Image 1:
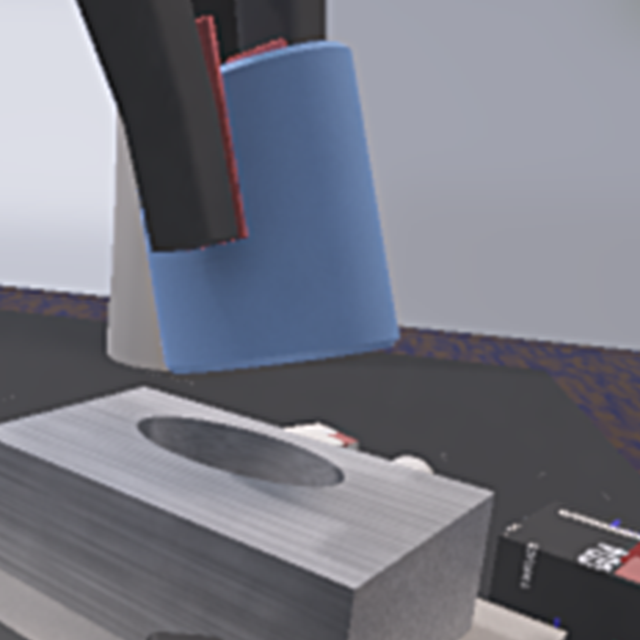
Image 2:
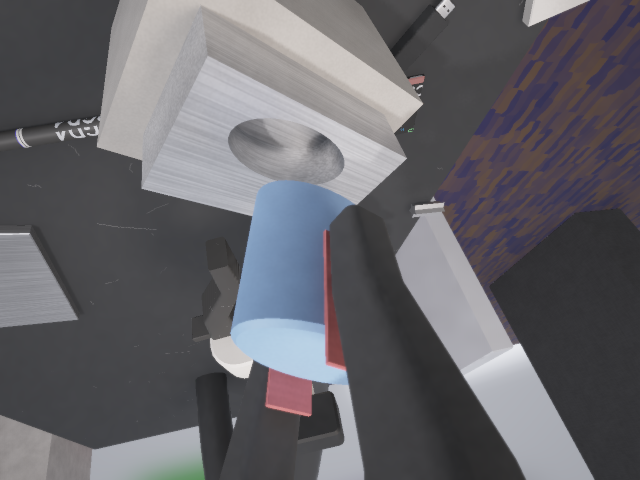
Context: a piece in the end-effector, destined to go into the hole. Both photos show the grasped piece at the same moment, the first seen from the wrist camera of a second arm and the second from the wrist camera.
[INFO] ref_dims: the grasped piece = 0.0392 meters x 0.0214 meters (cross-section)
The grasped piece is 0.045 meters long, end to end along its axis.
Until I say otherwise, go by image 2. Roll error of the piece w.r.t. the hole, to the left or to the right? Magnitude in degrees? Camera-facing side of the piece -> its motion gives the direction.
left, 3.5°
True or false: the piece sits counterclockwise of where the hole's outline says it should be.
True.
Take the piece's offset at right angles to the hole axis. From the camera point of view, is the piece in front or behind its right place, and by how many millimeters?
Behind, 8.8 mm
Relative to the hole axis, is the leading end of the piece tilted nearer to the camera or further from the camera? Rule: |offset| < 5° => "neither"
further
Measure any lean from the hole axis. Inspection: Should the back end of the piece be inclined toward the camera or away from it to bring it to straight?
The back end should be inclined 13.8° away from the camera.
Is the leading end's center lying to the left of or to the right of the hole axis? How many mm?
right, 2.8 mm
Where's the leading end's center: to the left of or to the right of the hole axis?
right
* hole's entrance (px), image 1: (233, 447)
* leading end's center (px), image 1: (274, 360)
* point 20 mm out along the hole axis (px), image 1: (244, 335)
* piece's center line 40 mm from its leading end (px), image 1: (233, 111)
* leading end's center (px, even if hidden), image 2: (319, 216)
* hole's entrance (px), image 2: (291, 155)
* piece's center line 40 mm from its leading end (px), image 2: (319, 339)
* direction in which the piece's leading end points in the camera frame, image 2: [0.00, -0.71, 0.70]
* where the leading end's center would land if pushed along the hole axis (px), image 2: (305, 172)
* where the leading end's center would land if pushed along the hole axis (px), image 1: (263, 467)
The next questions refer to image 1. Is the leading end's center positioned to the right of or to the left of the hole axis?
right
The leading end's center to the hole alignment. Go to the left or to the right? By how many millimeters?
left, 5.1 mm
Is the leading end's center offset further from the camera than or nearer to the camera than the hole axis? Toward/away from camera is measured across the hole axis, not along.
nearer
